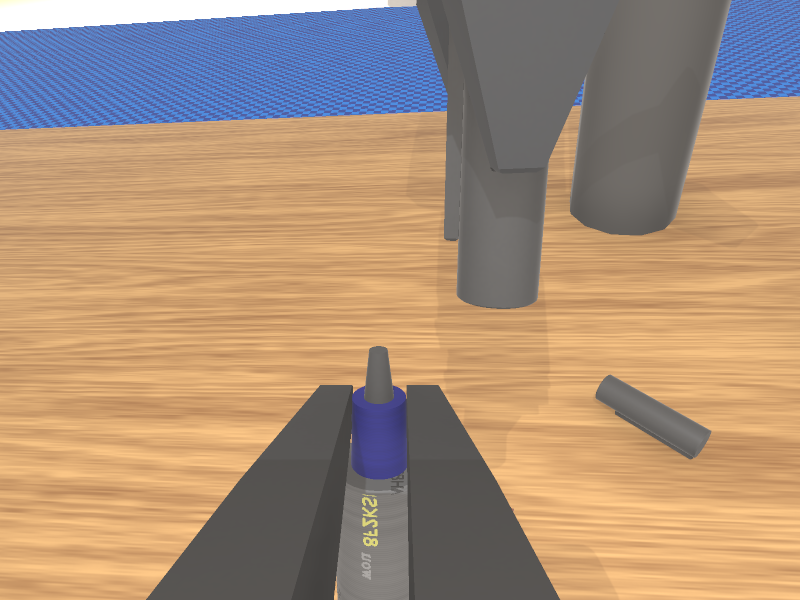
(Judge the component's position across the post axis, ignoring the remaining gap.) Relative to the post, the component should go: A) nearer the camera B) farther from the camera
A

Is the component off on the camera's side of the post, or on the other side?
the other side

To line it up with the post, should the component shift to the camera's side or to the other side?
the camera's side

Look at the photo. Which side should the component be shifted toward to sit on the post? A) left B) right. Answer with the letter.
A

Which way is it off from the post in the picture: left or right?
Right
